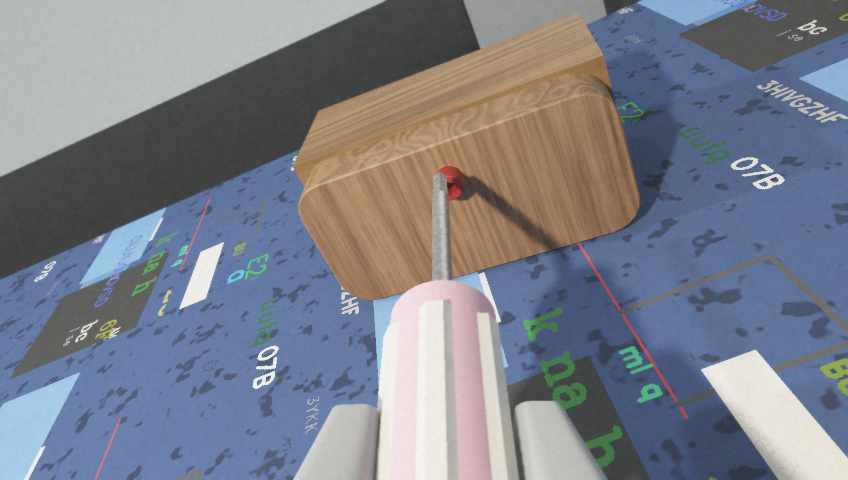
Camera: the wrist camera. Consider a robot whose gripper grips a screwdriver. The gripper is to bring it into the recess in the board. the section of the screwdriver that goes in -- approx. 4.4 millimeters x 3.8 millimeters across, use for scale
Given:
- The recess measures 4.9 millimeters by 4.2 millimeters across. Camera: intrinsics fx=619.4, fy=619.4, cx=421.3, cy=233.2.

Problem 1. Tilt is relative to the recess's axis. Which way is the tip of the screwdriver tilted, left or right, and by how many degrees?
Left, 2.1 degrees

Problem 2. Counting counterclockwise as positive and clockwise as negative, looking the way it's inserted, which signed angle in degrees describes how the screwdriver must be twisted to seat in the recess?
19.9°

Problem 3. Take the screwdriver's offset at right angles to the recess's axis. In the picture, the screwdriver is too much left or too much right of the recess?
Too much left

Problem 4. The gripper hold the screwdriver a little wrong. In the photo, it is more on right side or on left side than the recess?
Left side

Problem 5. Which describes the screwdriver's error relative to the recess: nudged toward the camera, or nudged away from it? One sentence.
It's nudged toward the camera.
